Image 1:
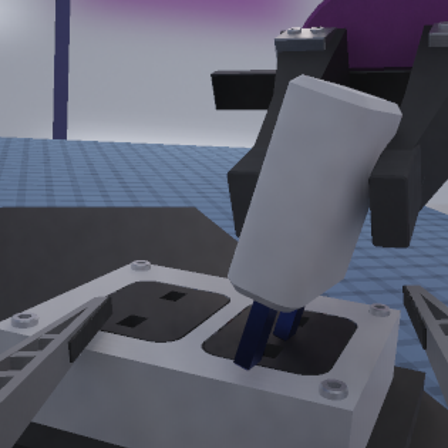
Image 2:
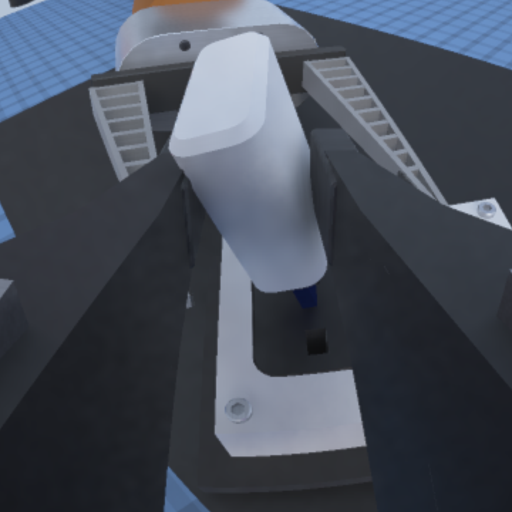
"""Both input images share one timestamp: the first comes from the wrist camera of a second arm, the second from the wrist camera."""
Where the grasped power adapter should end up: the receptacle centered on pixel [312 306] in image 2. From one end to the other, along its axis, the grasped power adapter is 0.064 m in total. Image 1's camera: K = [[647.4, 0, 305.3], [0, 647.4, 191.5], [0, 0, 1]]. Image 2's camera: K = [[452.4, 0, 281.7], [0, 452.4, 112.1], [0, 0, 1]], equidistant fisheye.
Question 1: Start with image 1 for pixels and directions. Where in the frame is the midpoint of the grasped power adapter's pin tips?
(266, 348)

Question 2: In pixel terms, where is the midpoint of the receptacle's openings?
(284, 334)

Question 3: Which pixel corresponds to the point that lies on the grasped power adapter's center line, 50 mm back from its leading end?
(334, 149)

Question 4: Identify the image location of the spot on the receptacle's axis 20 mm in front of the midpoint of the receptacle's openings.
(291, 259)

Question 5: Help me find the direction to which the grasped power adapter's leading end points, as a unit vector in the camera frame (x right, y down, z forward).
[-0.31, 0.93, 0.19]

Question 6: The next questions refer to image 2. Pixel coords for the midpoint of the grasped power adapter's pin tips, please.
(308, 265)

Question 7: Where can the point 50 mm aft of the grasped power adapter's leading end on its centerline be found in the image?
(244, 130)

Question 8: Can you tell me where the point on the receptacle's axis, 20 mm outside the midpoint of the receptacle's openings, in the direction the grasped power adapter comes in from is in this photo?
(309, 259)

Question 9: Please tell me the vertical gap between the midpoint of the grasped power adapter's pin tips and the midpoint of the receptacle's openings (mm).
1.3 mm

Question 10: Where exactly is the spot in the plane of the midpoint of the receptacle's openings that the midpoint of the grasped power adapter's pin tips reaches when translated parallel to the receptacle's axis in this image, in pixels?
(308, 268)

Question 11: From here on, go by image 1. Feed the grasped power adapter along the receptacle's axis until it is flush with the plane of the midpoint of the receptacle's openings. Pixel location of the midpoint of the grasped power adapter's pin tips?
(265, 353)

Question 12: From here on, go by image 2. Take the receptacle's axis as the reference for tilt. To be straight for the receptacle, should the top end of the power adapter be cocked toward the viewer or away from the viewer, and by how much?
Away from the viewer, 3.1°

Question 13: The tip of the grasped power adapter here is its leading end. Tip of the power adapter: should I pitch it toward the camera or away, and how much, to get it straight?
Toward, 3.1°

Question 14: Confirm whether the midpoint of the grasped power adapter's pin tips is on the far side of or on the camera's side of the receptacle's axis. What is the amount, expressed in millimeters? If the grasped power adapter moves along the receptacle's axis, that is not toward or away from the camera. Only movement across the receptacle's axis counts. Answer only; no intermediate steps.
Far side, 13.2 mm

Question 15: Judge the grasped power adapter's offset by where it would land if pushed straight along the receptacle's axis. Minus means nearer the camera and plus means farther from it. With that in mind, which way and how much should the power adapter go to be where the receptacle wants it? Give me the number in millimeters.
-13.2 mm

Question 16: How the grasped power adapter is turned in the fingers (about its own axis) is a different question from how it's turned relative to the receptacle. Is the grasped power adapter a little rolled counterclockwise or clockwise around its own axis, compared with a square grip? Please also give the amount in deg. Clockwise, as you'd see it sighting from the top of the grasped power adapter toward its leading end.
Clockwise, 3.2°

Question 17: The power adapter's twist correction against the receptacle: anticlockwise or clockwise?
The twist correction is anticlockwise.

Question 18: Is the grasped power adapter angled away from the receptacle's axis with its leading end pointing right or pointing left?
Right

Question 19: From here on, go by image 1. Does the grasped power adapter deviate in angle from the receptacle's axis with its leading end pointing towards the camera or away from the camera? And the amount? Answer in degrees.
Away, 1.5°
